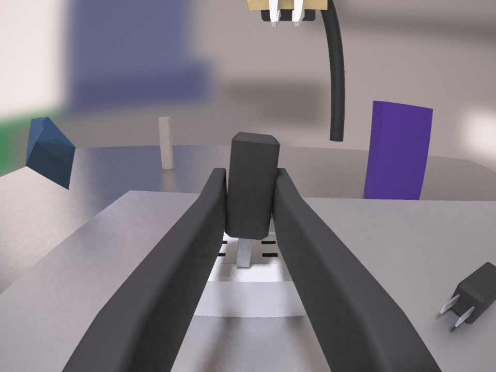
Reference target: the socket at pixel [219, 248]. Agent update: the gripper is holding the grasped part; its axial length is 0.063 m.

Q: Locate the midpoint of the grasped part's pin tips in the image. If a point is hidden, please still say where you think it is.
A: [242, 259]
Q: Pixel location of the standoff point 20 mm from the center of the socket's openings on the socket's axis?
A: [217, 215]
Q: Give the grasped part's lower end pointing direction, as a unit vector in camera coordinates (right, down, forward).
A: [-0.10, 0.96, 0.26]
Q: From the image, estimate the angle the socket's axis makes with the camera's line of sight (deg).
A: 57°
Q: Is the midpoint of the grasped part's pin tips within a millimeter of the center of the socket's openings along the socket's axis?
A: yes
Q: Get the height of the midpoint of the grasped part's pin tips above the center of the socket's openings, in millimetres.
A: 0.9 mm
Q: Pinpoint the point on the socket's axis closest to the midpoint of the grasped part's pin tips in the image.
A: [219, 246]
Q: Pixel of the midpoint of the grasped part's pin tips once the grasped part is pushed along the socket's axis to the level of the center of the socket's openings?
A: [242, 261]
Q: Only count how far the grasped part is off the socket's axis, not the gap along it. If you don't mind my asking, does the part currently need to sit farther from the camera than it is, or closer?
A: farther
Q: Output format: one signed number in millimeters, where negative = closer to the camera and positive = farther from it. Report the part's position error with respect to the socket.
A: -13.3
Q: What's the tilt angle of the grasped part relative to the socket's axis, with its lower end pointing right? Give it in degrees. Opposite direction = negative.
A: -6
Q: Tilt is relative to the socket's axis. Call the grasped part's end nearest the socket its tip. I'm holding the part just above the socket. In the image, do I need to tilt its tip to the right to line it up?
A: Yes
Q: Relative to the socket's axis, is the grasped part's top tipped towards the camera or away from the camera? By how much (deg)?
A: away, 4°
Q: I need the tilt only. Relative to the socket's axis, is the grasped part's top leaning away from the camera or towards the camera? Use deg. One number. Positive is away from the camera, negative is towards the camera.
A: 4
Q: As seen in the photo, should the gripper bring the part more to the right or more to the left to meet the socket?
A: It should bring it more to the left.
